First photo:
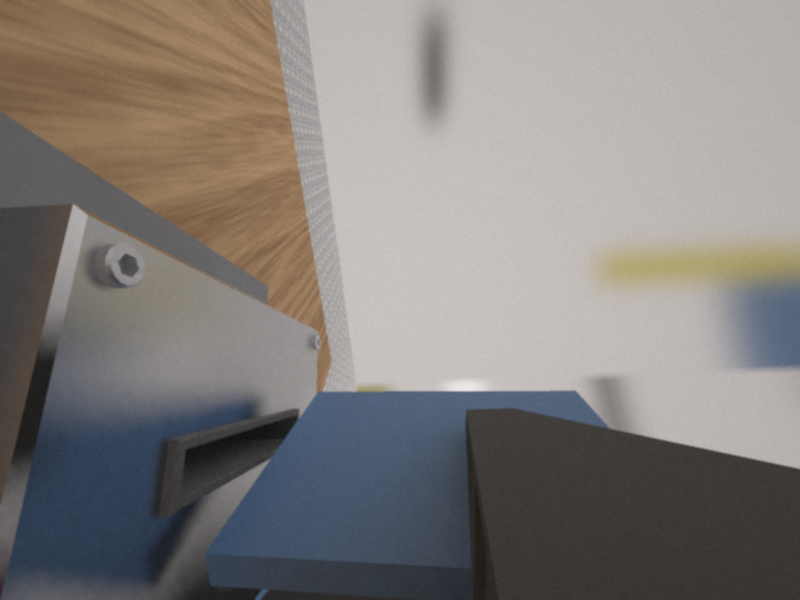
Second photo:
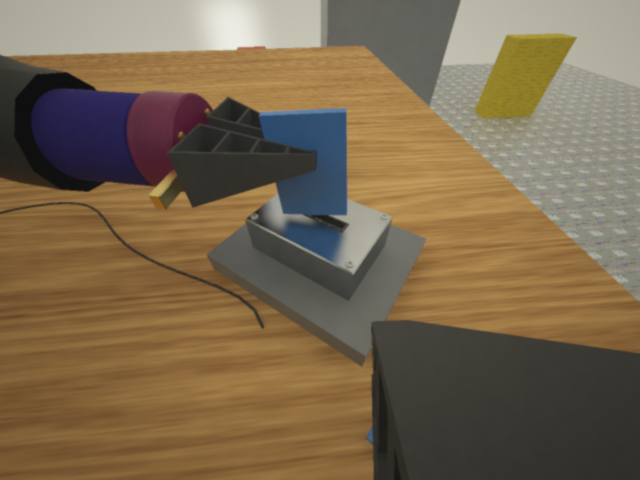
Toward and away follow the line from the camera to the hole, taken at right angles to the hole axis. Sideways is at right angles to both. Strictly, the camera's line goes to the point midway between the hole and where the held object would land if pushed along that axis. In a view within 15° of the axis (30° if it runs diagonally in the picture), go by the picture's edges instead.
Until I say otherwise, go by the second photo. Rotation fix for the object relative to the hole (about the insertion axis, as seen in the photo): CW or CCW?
CW
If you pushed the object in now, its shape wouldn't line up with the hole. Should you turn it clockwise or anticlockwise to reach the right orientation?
Turn it clockwise.
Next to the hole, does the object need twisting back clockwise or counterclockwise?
clockwise
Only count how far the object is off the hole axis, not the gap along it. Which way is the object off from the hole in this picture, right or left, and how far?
Left, 1 mm
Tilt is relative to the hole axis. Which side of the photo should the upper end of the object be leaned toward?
The right.
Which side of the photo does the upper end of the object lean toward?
The left.
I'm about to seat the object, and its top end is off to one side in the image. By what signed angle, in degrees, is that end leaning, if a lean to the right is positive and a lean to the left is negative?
-4.7°
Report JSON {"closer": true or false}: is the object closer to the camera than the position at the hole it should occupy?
{"closer": true}
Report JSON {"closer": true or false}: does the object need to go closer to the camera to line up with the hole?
{"closer": false}
